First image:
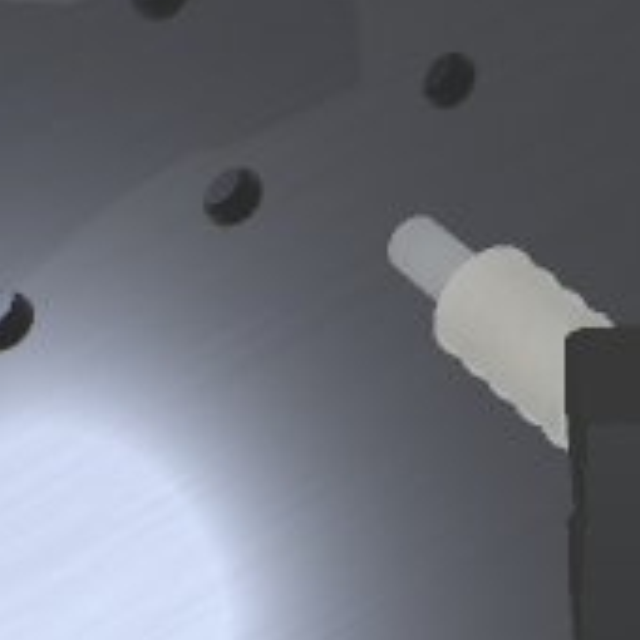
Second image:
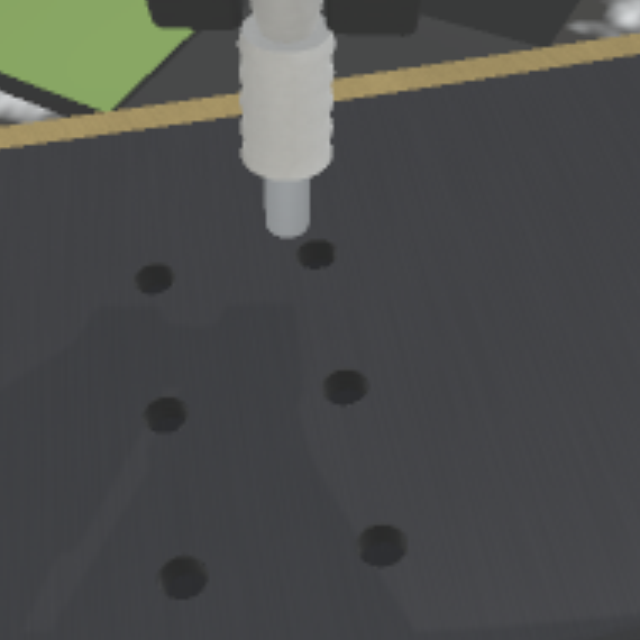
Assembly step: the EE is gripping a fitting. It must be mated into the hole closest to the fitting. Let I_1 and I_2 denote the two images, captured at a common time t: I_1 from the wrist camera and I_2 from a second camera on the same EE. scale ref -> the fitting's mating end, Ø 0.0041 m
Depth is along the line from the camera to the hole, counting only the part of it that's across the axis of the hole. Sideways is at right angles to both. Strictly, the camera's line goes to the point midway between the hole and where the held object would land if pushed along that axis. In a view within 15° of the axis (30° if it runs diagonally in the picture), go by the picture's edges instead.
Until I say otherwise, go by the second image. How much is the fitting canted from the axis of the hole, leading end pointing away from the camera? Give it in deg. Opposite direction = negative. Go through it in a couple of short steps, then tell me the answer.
If it were straight, the fitting would be seen about 45° from end-on
It's seen about 50° from end-on
Its tail end leans 50 - 45 = 5° farther from the camera, so its leading end points closer to the camera
So: -5
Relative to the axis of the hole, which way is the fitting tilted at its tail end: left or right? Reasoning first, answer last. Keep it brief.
Leading end at (287, 223)
20 mm back along its center line: (286, 42)
If it were straight, that would be at (264, 54)
The difference has a component of 23.0 px right
At about 11.9 px/mm, that's 23.0 / 11.9 = 1.9 mm
Its tail end leans asin(1.9 / 20) = 5° that way, so its leading end points left
So: right
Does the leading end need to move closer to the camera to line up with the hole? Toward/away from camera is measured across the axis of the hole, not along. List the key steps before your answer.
The second image: leading end at (287, 223), hole at (344, 386)
The first image: leading end at (411, 241), hole at (233, 197)
Let g be the gap along the axis, d the offset away from the second image's camera, and s the offset to the right in the second image
s ≈ -3.4 mm
In the second image it looks 15.7 mm out along the axis: 0.6 g + 0.8 d + 0.02 s = 15.7
In the first image it looks -6.1 mm across the axis (down is positive): -0.91 d + 0.43 s = -6.1
Solving: g = 19.5 mm, d = 5.1 mm
So: yes
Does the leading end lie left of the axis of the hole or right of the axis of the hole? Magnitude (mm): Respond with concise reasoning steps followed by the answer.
Leading end at (287, 223), hole at (344, 386)
Gap along the axis ≈ 19.3 mm
Pushed straight in, it lands at (306, 351)
Its miss has a component of 33.0 px left
Scale that way ≈ 9.68 px/mm
Offset = 33.0 / 9.68 = 3.4 mm
So: 3.4 mm left
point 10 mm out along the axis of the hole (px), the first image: (294, 255)
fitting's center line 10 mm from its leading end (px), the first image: (499, 313)
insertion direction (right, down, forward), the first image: [-0.50, -0.35, 0.79]
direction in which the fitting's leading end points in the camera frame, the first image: [-0.58, -0.40, 0.71]
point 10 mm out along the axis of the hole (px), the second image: (337, 324)
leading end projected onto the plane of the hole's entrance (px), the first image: (284, 130)
